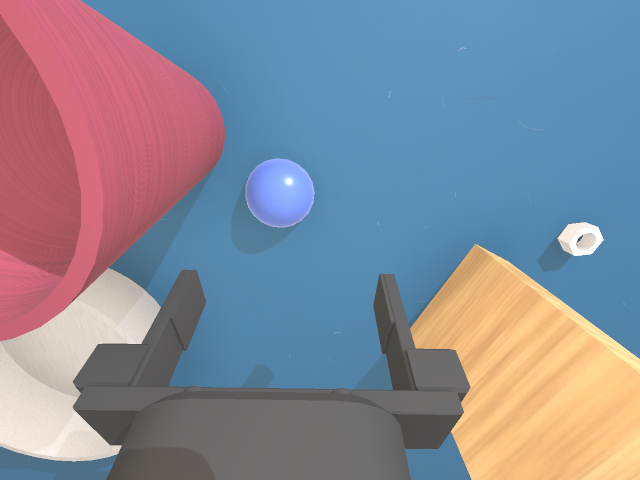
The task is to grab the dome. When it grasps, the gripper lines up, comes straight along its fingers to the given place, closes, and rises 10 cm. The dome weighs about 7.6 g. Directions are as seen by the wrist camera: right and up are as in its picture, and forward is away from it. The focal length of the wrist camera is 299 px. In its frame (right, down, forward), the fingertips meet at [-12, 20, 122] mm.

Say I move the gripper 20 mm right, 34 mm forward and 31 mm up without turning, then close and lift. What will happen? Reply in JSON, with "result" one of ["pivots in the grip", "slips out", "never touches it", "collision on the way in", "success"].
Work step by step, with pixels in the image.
Open fingertips: [265, 216] and [401, 219]
Their height above the table: 9 mm
Way in: a finger hits the dome at [262, 211].
Answer: {"result": "collision on the way in"}
